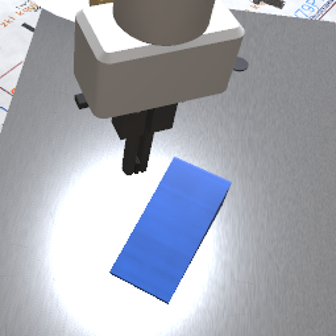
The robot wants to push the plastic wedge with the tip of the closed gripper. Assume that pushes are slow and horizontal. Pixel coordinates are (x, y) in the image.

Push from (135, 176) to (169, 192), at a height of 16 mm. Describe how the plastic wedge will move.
It slides, and turns clockwise by about 15° (seen from above).
